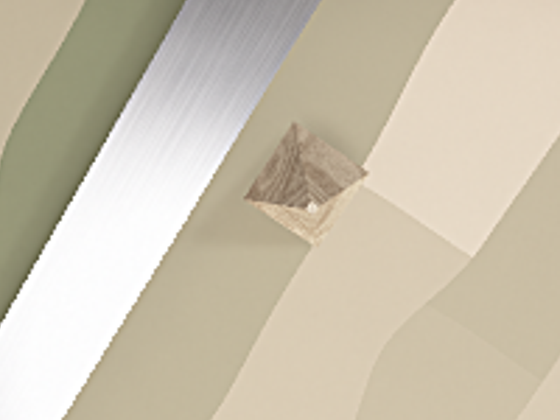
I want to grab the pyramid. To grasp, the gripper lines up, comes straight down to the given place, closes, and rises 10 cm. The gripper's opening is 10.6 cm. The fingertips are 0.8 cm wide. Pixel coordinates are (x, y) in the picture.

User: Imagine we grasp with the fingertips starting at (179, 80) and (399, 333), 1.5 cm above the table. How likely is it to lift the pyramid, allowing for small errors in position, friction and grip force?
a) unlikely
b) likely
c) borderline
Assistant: c
